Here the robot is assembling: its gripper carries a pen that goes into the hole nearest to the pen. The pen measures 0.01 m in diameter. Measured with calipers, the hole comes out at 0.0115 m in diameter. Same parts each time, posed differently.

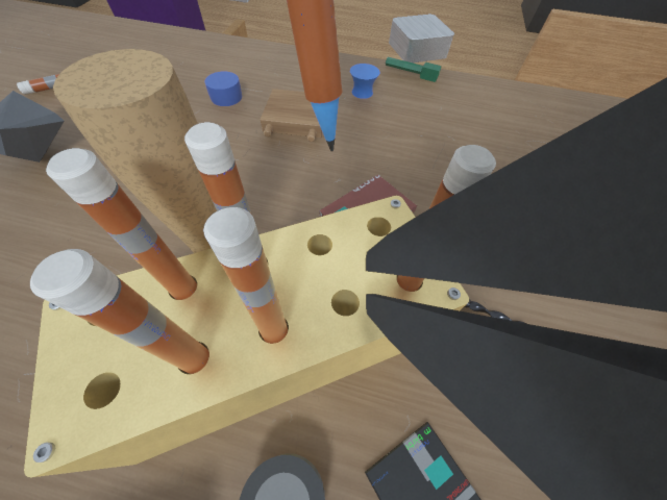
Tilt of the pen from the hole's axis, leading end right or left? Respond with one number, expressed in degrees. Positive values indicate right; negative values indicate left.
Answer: 8.6
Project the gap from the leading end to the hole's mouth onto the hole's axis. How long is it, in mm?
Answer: 50.3 mm

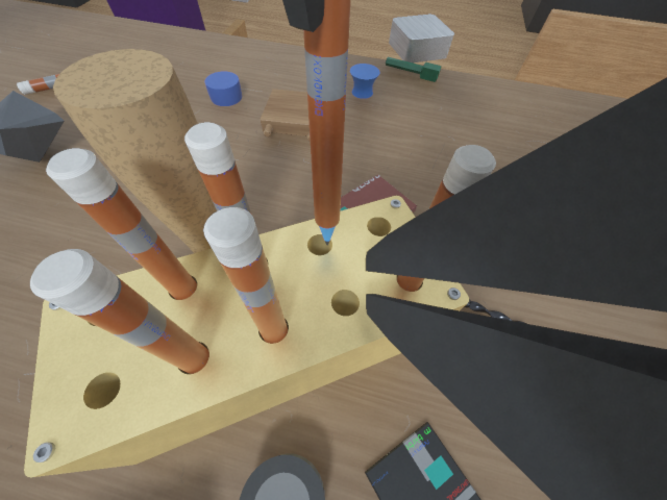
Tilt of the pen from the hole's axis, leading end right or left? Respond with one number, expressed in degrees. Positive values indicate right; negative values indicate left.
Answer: 1.0
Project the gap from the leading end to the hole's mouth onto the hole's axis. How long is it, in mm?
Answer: 1.3 mm

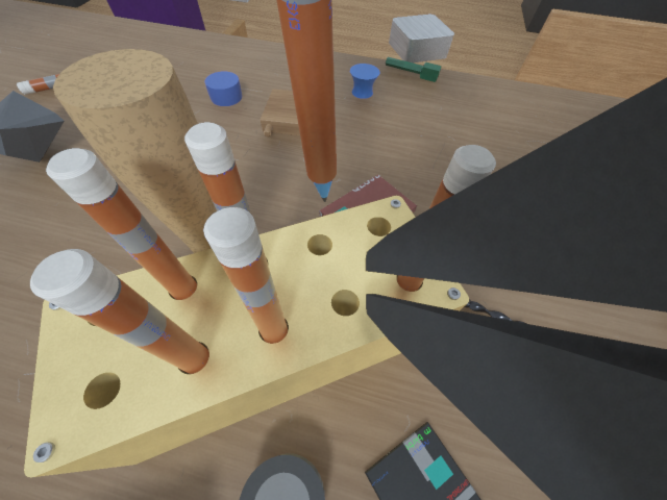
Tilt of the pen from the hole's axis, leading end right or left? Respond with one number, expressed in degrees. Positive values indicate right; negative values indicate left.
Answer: 3.6
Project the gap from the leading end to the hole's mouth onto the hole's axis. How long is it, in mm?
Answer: 25.3 mm

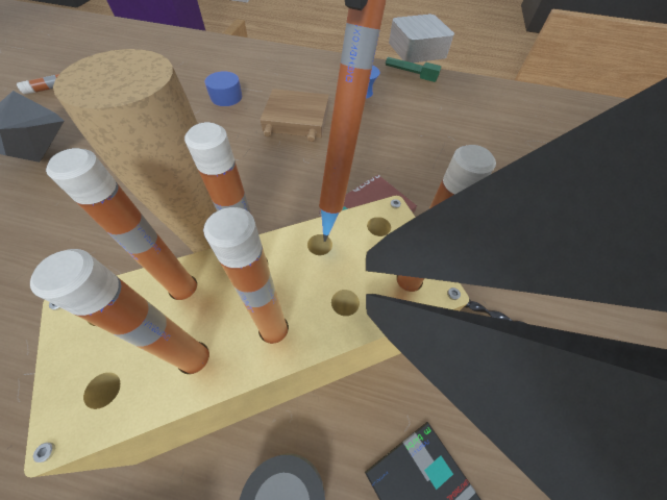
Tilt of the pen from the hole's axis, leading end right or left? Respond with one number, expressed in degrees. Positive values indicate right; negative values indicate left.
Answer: -7.7
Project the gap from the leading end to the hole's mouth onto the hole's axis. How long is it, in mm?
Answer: 0.3 mm

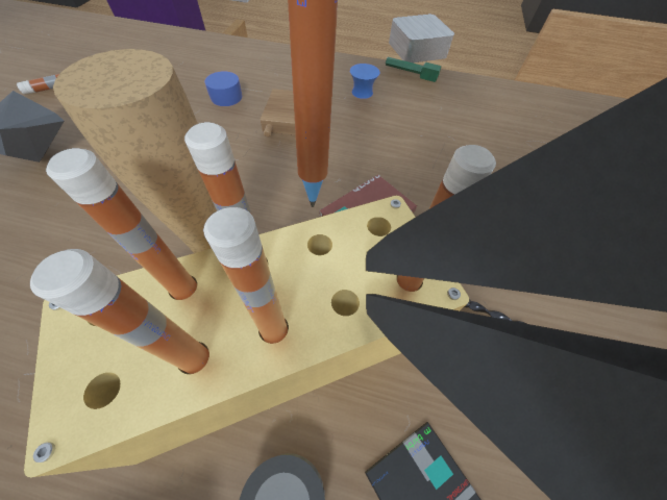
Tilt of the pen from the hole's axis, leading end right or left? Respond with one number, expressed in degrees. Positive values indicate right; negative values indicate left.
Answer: -1.5
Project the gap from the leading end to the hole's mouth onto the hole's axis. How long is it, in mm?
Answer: 24.9 mm

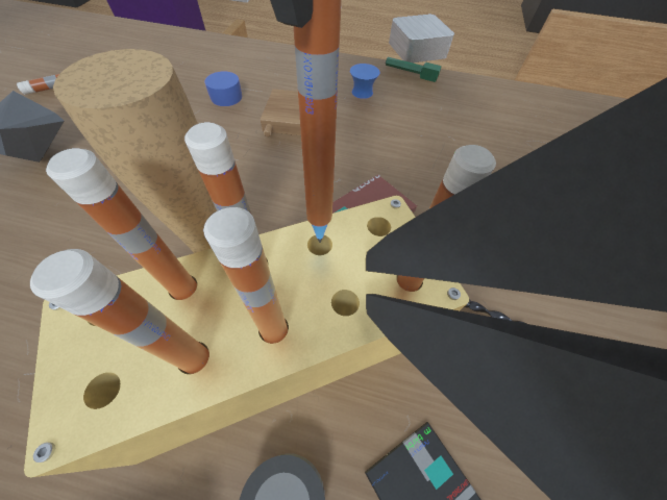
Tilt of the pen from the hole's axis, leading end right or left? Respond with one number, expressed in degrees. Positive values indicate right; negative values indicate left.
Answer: 0.1
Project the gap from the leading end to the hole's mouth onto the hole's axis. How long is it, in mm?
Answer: 2.4 mm

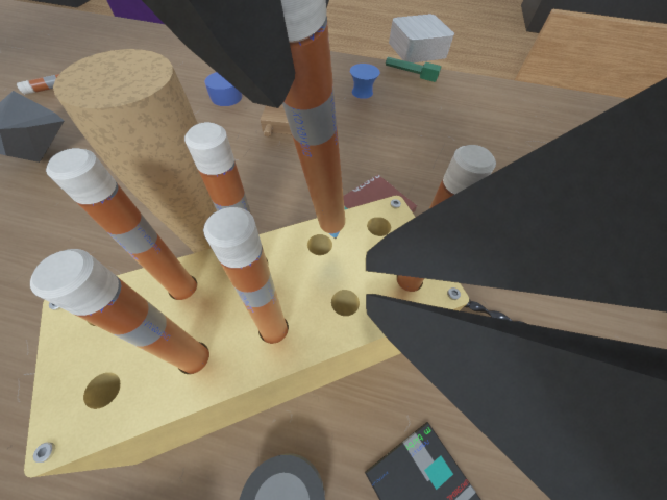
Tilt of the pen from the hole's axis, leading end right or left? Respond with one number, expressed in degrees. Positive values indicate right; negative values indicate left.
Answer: 5.8
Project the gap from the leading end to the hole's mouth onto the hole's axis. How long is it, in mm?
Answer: 6.6 mm

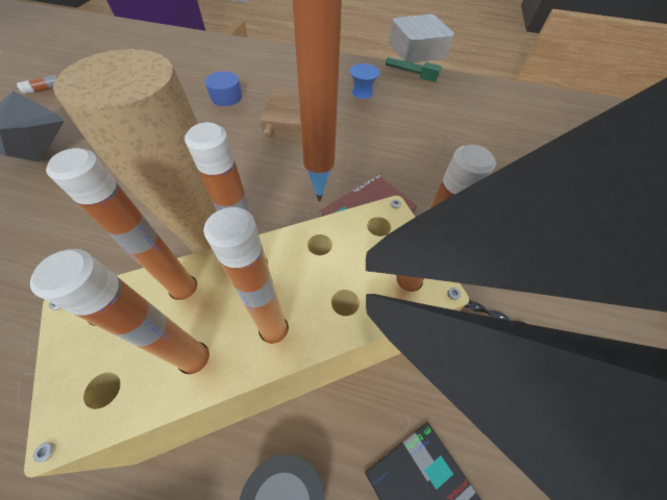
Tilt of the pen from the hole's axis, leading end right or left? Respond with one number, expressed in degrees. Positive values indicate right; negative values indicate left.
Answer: 0.0
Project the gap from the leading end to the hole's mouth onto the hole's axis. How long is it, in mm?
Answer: 29.6 mm
